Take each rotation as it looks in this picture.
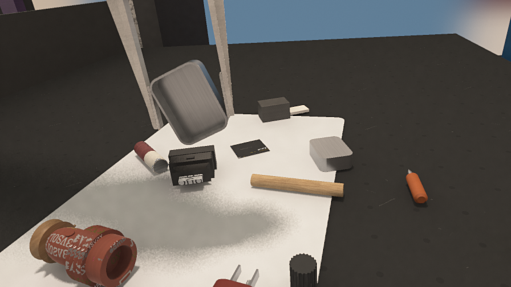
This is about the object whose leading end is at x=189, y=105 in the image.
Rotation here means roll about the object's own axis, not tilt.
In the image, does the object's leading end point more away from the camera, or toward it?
toward
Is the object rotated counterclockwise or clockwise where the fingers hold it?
counterclockwise
